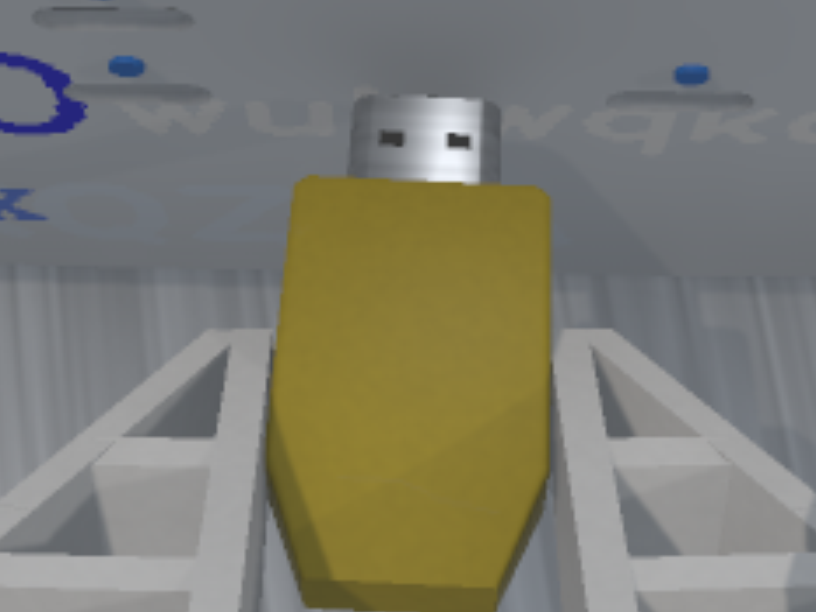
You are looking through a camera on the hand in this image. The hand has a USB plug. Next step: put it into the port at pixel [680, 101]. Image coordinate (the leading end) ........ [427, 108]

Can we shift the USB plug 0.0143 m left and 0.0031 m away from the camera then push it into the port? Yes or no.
No. That move goes the wrong way. Swing the USB plug's rear end 17.7° away from the camera, pivoting on its leading end. Move the USB plug 0.0143 m right and 0.0031 m away from the camera. Then guide it straight in.
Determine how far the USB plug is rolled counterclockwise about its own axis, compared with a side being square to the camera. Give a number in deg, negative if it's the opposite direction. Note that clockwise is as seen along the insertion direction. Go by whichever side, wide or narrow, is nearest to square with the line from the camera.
0.8
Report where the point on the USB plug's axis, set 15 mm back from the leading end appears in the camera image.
[414, 333]
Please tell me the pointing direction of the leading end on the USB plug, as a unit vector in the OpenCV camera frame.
[0.05, -0.77, 0.63]
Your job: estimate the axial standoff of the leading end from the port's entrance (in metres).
0.0014
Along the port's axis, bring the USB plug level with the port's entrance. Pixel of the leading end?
[427, 85]
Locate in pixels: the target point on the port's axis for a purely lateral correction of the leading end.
[681, 124]
